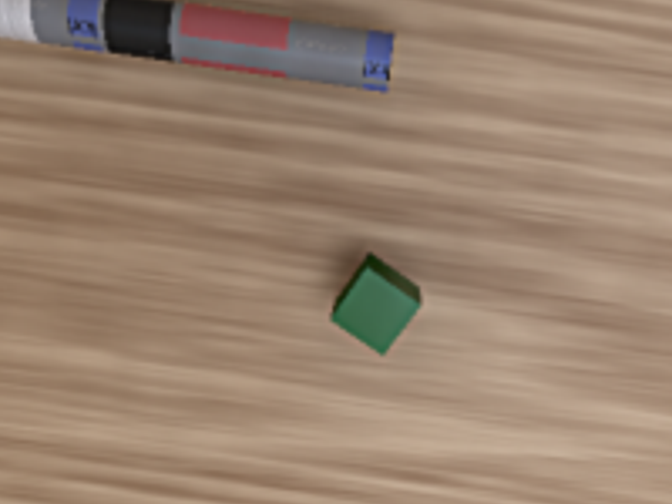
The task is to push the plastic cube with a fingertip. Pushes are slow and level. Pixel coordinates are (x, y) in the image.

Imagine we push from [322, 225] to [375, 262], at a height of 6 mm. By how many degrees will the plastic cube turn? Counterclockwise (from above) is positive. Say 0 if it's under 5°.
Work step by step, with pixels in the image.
In the image, it goes mostly right.
The center of mass is at [376, 303].
The push's line passes above the center of mass.
Pushing right, above the center of mass, turns it clockwise.
Answer: -49
